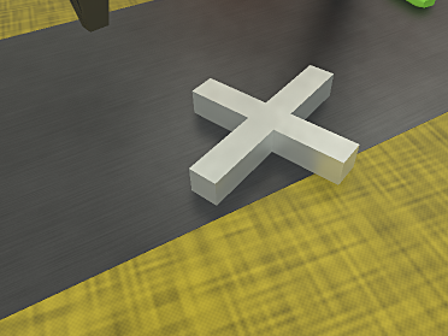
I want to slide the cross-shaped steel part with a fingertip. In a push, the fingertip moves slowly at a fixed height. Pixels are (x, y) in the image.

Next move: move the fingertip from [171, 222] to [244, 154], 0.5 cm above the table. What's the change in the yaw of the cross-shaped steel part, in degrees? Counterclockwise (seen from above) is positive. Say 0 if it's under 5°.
0
